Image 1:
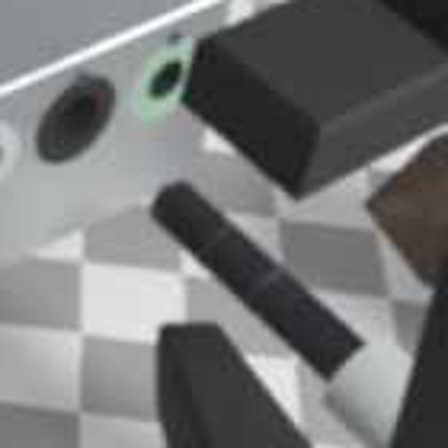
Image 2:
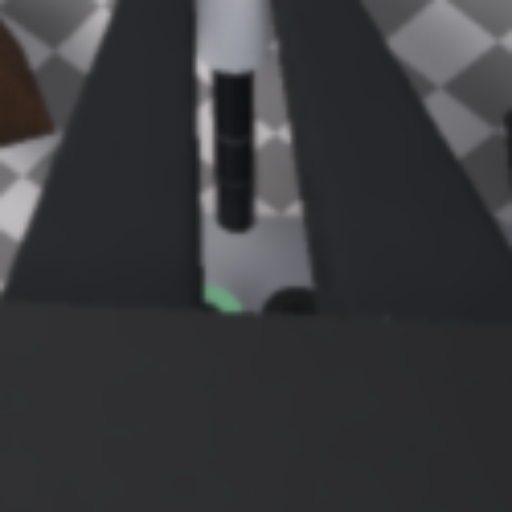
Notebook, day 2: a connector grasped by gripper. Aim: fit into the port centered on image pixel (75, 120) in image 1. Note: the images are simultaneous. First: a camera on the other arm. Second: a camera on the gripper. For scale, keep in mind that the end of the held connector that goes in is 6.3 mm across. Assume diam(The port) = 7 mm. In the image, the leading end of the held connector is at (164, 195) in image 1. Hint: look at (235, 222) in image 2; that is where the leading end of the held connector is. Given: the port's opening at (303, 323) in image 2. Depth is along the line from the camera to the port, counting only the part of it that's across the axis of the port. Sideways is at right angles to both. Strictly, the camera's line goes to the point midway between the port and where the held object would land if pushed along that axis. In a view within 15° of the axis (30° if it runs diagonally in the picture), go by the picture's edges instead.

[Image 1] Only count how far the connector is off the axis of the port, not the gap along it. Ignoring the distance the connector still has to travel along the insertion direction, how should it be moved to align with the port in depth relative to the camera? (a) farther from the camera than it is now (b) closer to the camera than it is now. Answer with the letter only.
b
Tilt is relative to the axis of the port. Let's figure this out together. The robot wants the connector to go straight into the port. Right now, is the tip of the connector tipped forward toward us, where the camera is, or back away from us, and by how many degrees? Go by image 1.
Forward toward us, 4 degrees.
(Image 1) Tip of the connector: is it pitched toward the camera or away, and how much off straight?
Toward, 4°
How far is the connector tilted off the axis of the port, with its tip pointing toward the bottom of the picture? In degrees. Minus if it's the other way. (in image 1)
-3
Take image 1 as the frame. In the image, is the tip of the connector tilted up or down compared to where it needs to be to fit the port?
up
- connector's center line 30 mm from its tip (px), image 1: (357, 373)
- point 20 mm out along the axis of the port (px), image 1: (199, 221)
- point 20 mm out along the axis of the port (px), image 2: (304, 217)
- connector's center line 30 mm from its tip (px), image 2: (231, 51)
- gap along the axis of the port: 7.1 mm
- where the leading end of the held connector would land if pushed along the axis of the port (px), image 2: (236, 258)
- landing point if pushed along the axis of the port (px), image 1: (122, 162)
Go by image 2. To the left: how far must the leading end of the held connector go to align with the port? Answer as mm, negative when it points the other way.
-9.8
